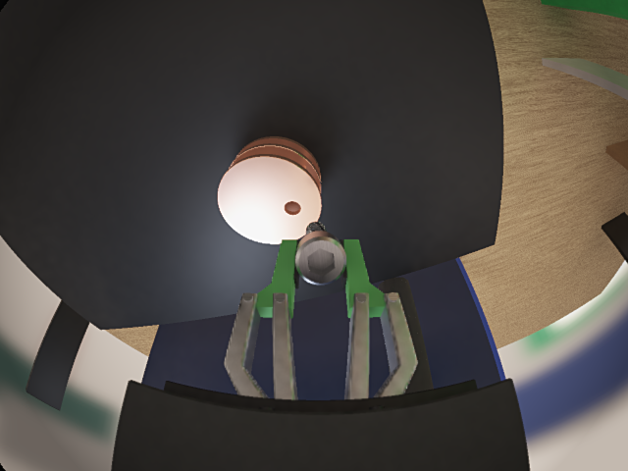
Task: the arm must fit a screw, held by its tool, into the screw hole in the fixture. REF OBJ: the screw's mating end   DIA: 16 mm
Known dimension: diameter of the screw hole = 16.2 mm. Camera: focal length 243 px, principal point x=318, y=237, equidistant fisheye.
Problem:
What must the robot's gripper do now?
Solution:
Swing the screw's tail end 31° farther from the camera, pivoting on its tip. Move the screw 21.3 mm left and 8.0 mm farther from the camera. Then push it straight in.
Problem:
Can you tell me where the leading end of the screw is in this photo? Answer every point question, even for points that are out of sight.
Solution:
x=315, y=230
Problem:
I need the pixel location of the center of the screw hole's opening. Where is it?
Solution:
x=292, y=208
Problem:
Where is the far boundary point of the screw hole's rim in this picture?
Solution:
x=292, y=215
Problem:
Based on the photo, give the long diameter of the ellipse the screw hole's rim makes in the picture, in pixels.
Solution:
17 px
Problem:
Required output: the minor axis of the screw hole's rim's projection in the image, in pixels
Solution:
14 px
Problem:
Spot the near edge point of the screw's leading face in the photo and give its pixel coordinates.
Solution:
x=316, y=221
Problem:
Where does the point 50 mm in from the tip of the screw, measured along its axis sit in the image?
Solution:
x=318, y=246
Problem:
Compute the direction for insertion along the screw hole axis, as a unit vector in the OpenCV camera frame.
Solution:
[0.00, -0.68, 0.73]
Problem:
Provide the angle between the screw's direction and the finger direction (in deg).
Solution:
31°
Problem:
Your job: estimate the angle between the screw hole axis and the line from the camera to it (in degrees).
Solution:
36°
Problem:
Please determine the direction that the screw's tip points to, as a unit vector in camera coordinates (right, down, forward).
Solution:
[-0.05, -0.21, 0.98]
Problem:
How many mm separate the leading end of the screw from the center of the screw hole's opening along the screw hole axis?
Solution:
38.6 mm
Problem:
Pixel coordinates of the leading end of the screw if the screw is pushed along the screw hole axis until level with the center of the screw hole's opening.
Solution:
x=315, y=203
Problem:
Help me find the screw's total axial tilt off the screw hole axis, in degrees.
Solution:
31°
